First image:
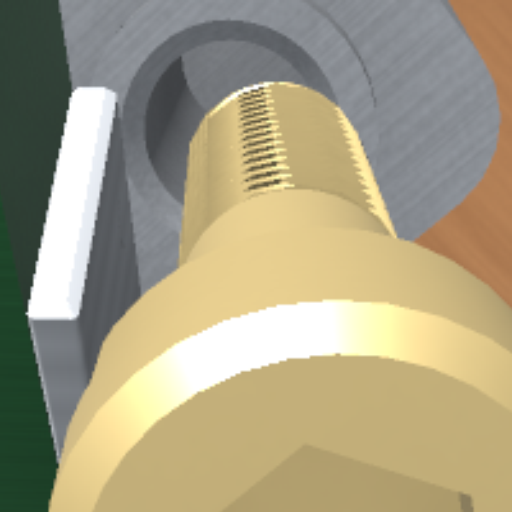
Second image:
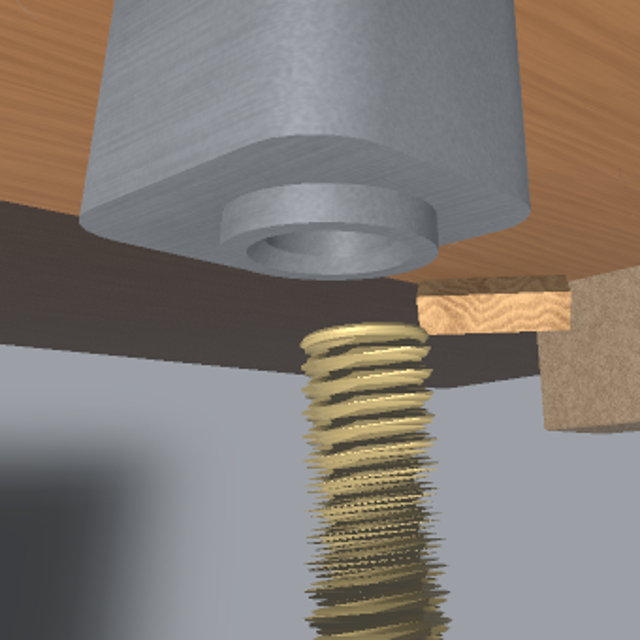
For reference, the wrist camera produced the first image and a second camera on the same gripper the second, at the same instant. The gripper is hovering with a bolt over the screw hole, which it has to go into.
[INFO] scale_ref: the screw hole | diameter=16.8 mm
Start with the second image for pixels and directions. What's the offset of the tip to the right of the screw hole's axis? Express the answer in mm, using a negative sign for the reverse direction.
4.5
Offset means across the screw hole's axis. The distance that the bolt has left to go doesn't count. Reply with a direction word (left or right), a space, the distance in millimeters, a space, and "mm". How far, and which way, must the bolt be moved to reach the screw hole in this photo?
left 4.5 mm
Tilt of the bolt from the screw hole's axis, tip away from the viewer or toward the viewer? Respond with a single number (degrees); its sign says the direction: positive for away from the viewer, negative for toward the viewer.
0.3
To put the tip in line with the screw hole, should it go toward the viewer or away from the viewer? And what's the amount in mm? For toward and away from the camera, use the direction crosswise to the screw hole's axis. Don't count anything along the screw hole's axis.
Toward, 0.4 mm
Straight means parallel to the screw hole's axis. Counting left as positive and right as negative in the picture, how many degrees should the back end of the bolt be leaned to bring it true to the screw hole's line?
3.2°
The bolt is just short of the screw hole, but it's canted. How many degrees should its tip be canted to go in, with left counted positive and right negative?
-3.2°
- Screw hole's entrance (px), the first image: [231, 138]
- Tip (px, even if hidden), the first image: [277, 172]
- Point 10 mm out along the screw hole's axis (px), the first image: [226, 162]
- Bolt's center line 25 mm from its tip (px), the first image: [287, 250]
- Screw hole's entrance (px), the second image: [330, 254]
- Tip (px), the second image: [365, 334]
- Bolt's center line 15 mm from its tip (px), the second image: [371, 469]
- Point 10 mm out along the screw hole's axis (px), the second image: [327, 335]
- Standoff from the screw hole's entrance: 9.8 mm
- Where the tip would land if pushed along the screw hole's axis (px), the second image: [365, 255]
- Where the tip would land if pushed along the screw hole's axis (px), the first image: [279, 148]
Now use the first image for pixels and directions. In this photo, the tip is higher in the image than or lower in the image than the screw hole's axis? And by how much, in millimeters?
Lower, 0.9 mm
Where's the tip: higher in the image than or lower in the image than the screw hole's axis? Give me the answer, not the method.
Lower
